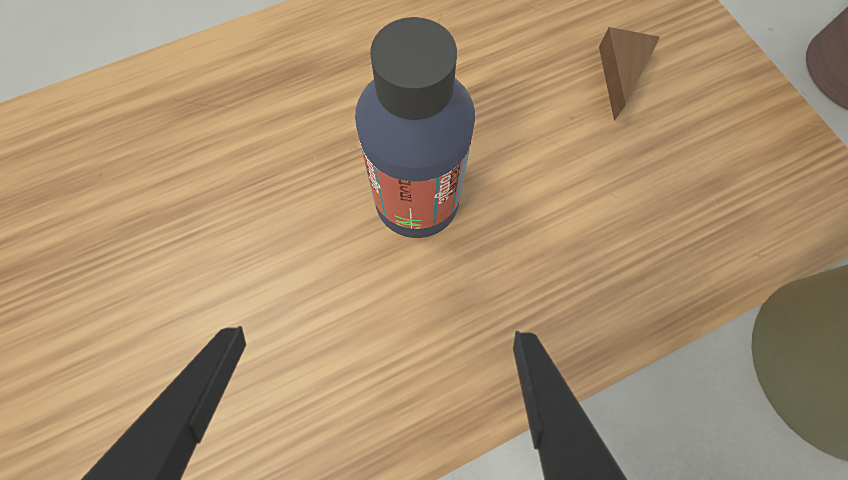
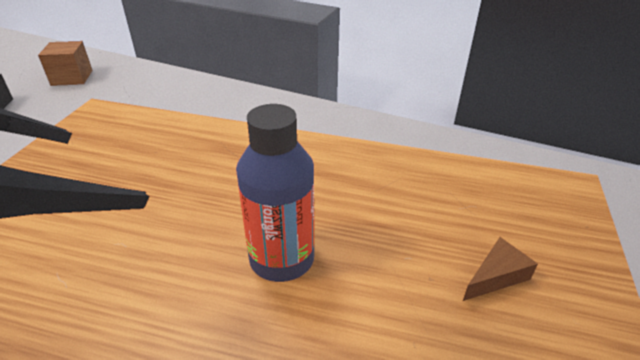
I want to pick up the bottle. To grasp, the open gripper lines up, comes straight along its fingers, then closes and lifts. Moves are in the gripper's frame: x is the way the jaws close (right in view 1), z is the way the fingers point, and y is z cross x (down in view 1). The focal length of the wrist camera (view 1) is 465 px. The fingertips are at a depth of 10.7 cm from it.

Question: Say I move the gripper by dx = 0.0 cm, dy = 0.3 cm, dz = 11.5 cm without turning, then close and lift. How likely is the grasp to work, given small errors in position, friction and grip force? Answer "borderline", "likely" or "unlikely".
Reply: likely

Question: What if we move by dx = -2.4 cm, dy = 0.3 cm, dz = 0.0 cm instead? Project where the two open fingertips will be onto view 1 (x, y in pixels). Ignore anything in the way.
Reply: (145, 344) and (410, 349)

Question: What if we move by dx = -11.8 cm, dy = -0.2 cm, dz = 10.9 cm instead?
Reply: (54, 149) and (199, 152)

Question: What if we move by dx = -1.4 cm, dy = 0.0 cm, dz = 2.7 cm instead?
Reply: (227, 266) and (448, 270)

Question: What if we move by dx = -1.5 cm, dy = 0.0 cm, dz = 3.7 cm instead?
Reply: (236, 247) and (444, 251)

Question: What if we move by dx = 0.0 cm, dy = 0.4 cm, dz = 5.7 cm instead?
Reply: (303, 227) and (486, 230)

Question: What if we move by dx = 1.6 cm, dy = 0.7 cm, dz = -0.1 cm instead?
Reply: (316, 359) and (578, 363)
